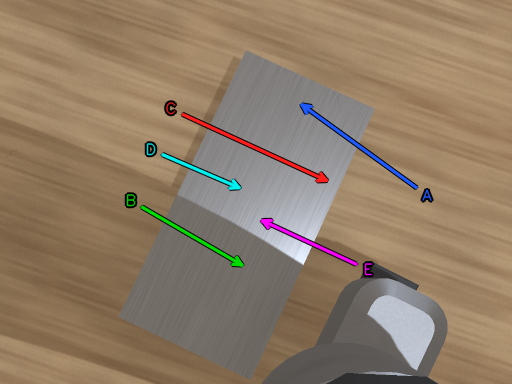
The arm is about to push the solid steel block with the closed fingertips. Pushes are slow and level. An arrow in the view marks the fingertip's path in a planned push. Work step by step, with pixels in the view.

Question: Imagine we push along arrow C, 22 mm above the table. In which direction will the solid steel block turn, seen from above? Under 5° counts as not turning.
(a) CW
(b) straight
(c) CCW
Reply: Center of mass: [249, 216]
Path: [182, 114] to [326, 180]
Looking along the push, its line passes 28 mm left of the center of mass.
Pushing on the left turns it clockwise.
Answer: a
